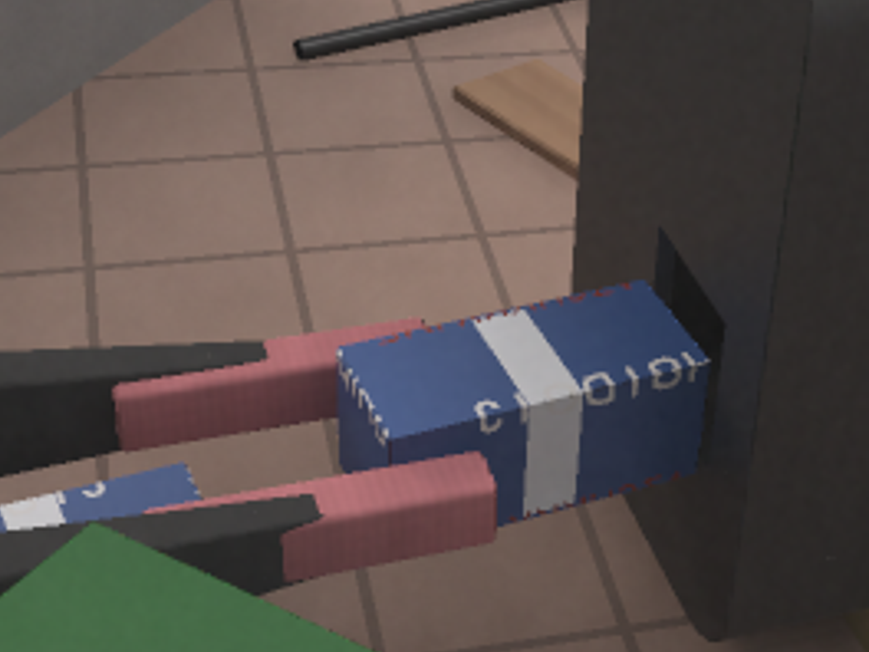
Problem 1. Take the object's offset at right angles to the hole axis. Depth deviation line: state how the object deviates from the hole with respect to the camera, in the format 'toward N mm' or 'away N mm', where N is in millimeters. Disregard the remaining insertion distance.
away 2.8 mm

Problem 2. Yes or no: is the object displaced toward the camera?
No

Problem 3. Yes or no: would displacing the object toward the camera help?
Yes

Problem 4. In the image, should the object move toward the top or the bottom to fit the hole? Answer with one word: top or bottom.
top

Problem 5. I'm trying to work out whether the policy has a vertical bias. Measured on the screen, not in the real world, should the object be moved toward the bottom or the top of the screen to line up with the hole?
Top

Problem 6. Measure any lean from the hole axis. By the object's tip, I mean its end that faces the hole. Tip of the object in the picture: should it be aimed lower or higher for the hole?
lower

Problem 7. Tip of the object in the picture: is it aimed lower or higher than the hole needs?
higher

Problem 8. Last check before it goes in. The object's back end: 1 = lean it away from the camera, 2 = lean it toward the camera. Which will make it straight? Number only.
1

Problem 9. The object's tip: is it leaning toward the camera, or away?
away

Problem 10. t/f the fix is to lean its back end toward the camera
false
